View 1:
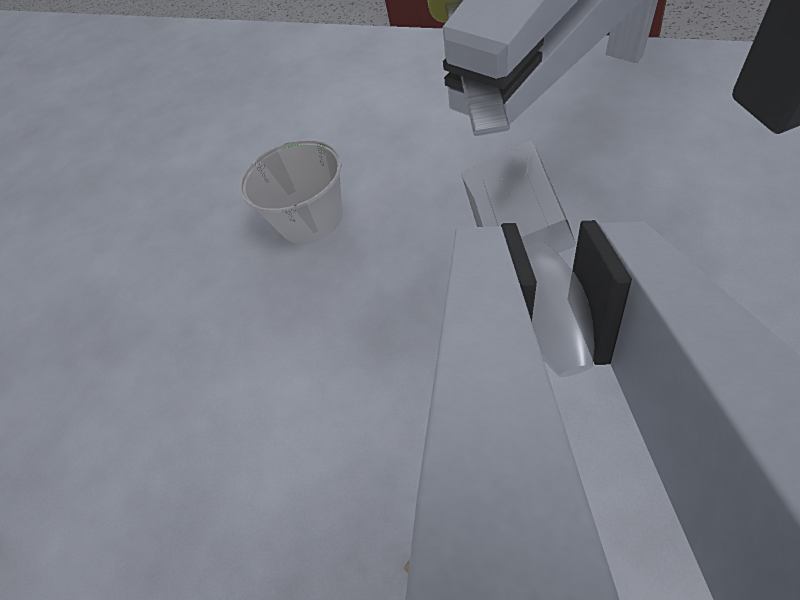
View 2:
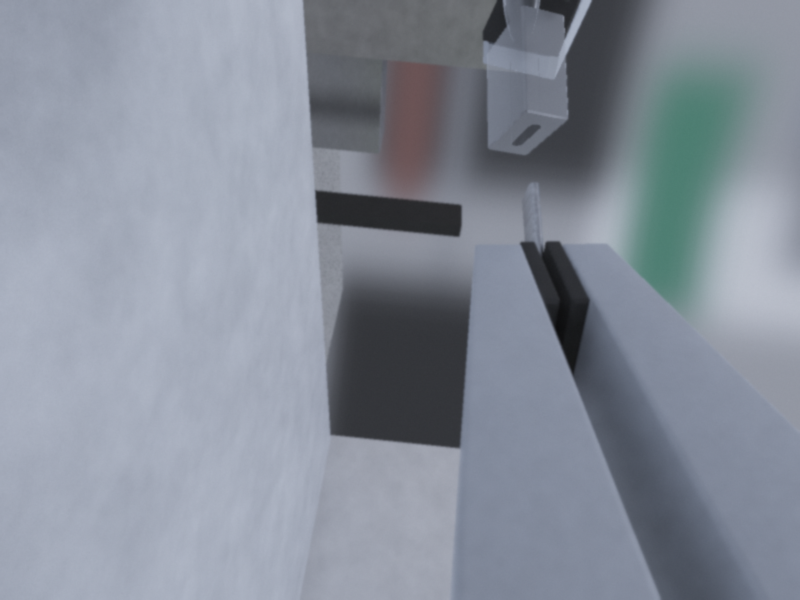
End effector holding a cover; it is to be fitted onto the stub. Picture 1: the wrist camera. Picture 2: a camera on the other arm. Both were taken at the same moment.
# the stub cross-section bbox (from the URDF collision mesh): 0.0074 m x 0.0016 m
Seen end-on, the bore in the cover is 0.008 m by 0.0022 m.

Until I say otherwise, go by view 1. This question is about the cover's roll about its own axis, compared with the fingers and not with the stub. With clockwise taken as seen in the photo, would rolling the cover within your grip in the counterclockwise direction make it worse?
Yes

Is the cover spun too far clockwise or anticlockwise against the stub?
anticlockwise

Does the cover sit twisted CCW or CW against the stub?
It sits twisted 18° CCW.

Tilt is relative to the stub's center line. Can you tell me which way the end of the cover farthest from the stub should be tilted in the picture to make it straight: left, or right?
Left

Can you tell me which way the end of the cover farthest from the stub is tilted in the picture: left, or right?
Right
